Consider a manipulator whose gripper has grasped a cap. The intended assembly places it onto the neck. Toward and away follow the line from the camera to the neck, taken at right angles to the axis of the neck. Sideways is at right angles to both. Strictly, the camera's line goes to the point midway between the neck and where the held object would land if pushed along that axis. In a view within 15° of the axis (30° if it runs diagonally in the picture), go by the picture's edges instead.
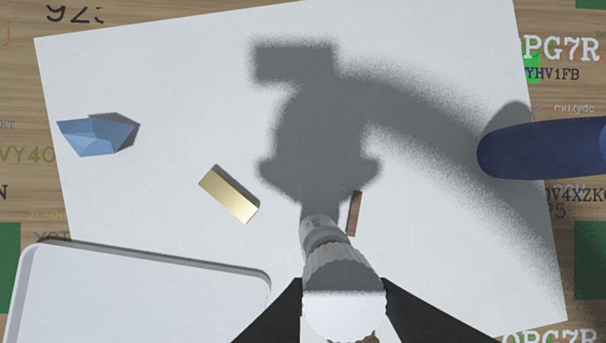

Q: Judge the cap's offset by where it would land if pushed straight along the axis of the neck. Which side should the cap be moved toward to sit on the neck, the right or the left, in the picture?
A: right
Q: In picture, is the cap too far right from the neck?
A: No
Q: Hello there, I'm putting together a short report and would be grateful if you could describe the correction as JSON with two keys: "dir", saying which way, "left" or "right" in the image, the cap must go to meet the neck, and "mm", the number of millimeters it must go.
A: {"dir": "right", "mm": 1.6}
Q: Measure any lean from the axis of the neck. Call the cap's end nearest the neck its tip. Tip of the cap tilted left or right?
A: Right
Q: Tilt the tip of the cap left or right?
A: Left
